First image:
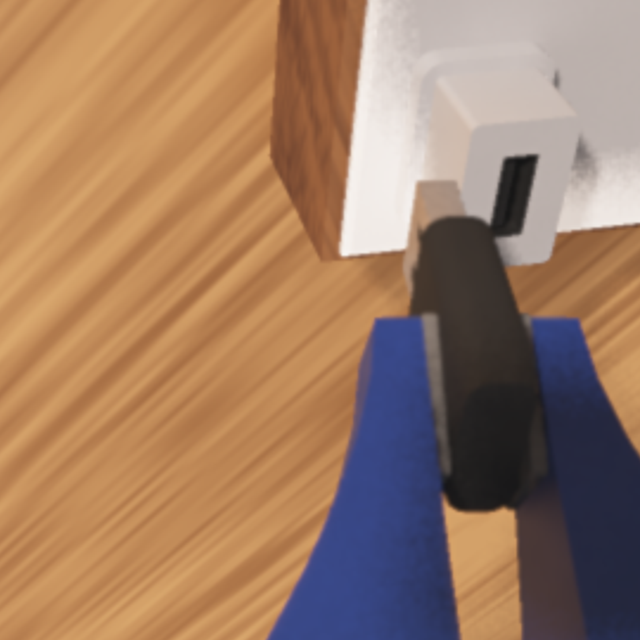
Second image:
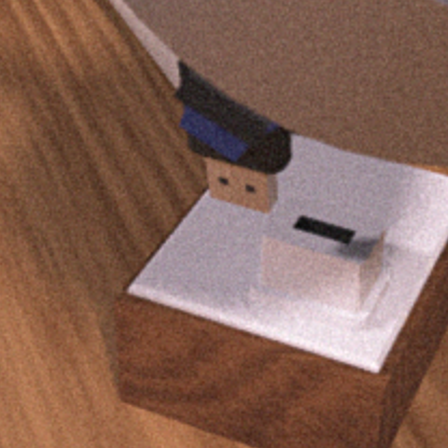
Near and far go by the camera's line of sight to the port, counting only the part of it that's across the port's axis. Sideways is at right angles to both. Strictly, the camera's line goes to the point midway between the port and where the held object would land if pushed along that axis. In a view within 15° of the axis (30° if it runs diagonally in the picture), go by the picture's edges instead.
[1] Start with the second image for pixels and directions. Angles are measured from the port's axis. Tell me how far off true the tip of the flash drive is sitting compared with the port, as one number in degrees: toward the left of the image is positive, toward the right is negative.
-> -4°

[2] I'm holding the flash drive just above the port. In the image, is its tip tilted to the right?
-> Yes

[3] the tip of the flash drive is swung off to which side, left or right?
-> right

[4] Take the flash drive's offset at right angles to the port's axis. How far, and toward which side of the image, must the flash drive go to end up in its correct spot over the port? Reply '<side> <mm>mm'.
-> right 15.8mm

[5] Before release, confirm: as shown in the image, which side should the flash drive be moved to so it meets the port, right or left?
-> Right

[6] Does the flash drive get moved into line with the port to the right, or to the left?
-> right

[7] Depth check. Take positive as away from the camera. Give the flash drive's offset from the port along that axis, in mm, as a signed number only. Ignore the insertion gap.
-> -14.3

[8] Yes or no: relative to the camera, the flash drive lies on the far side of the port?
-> No

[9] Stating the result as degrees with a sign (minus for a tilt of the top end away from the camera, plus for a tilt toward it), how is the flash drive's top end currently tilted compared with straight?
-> +10°

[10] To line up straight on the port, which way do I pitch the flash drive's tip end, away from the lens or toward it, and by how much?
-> Toward the lens, 10°
